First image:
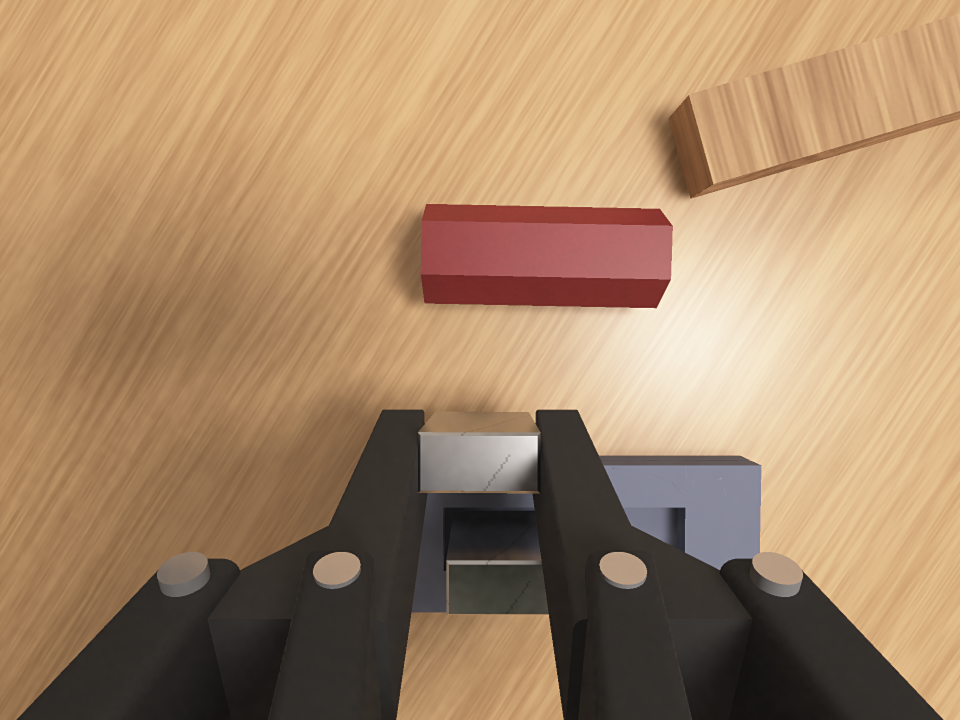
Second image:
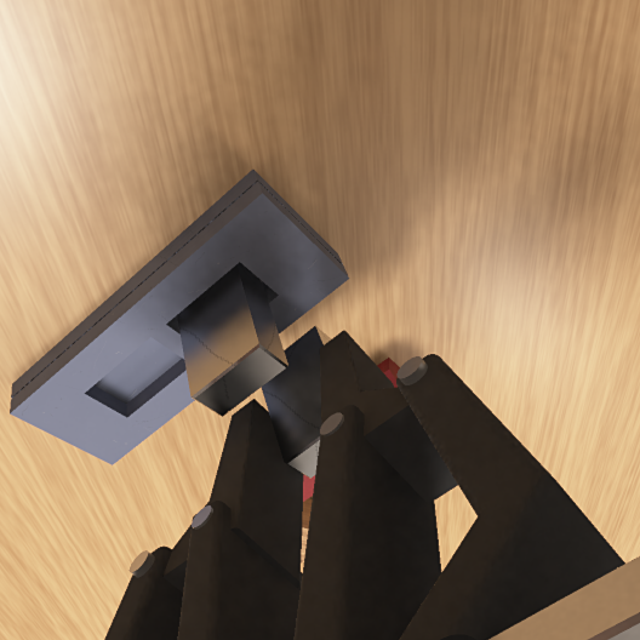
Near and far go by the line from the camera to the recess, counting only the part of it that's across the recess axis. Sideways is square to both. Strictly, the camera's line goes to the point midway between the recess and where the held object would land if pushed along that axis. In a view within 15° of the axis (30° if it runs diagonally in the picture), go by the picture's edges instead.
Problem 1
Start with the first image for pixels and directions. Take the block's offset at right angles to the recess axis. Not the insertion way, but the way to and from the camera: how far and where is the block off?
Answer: 32 mm too close to the camera

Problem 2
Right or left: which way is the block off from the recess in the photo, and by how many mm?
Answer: Left, 16 mm

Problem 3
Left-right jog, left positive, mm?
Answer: -16 mm
